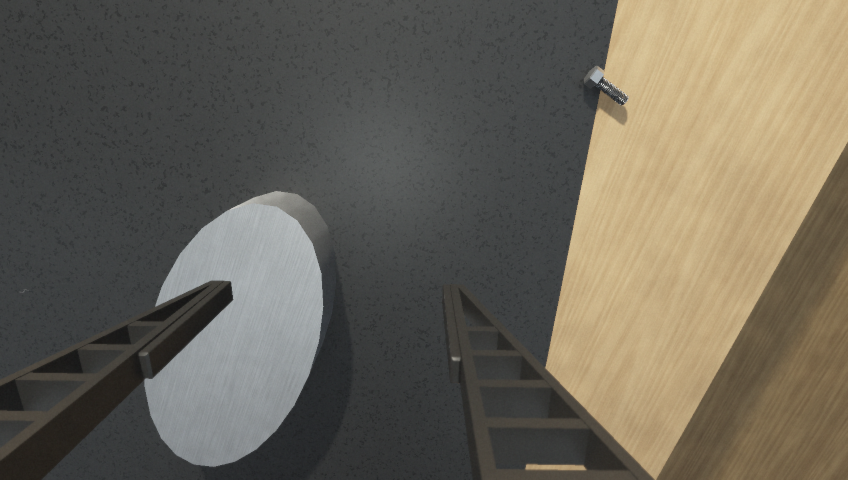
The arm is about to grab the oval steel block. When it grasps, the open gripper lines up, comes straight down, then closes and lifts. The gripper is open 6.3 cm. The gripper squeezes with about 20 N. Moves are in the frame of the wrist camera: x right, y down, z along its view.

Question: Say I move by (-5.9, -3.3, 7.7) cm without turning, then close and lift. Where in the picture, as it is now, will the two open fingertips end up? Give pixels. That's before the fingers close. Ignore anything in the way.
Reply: (183, 202) and (313, 204)

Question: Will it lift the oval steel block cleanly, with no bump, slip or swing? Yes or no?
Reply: No

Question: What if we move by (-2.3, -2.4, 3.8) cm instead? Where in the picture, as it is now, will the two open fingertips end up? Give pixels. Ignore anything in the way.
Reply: (216, 216) and (378, 219)

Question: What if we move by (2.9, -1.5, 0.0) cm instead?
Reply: (329, 240) and (539, 243)
